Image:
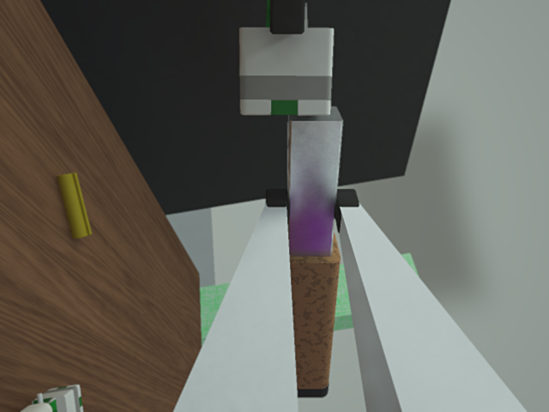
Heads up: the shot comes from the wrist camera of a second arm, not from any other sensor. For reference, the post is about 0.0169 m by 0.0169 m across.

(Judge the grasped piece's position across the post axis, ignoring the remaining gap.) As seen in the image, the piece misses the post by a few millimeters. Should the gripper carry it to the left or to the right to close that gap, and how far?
To the right, 9.4 mm
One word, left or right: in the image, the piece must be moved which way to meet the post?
right
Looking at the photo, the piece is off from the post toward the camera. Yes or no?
Yes
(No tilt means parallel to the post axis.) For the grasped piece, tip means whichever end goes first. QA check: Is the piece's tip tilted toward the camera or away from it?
The tip is tilted 14° toward the camera.
